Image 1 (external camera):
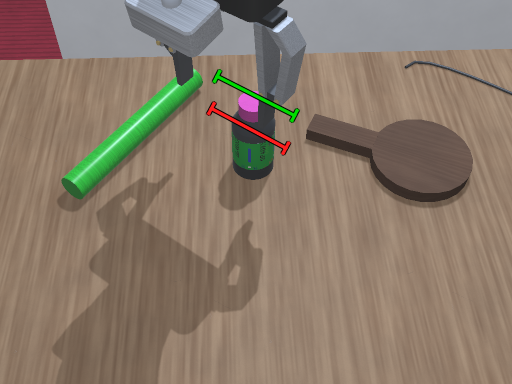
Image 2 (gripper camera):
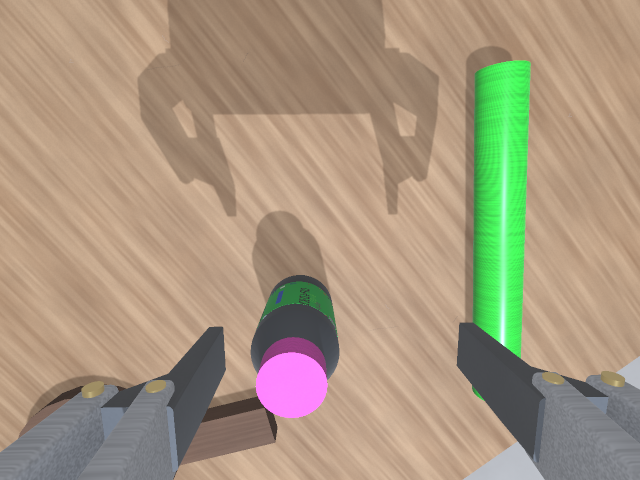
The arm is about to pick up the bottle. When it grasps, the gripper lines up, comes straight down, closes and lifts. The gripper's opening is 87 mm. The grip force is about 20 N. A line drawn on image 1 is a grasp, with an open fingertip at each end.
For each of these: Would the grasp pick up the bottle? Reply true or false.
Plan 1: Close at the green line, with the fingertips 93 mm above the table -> false
